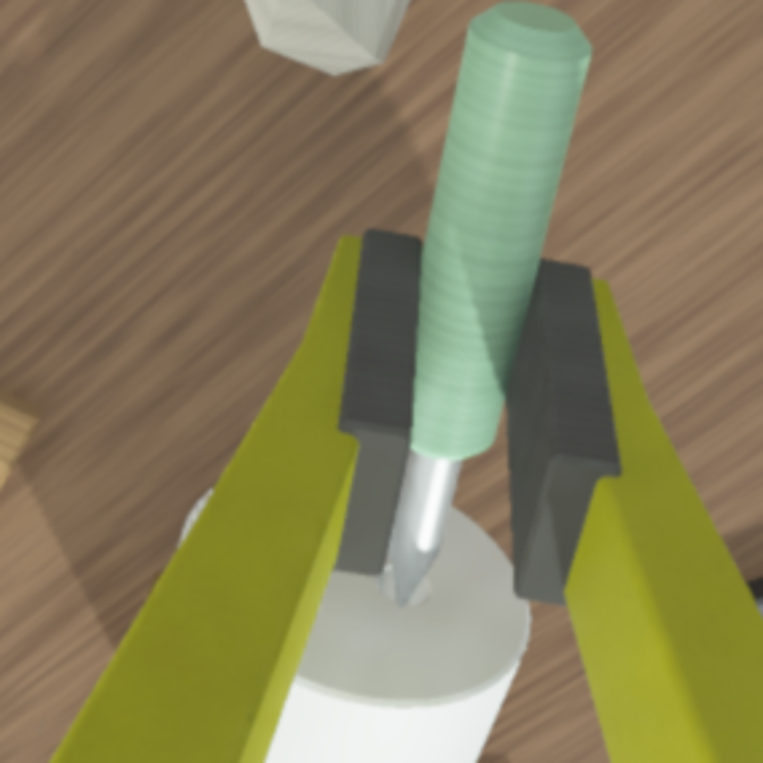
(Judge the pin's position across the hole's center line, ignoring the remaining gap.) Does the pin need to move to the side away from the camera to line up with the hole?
Yes

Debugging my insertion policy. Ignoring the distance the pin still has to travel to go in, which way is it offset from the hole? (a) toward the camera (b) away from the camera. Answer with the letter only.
a

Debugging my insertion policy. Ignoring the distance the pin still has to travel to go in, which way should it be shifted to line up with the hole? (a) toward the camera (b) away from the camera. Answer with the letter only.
b

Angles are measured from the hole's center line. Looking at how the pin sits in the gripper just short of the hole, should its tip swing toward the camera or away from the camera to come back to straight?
Its tip should swing 2° toward the camera.

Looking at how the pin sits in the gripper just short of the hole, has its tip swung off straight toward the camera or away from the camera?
Its tip has swung 2° away from the camera.

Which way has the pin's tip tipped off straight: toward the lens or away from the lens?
Away from the lens, by 2°.

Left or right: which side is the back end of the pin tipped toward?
Left

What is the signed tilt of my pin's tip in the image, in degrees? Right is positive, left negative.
6°

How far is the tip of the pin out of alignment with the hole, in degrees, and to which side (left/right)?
6 degrees, right
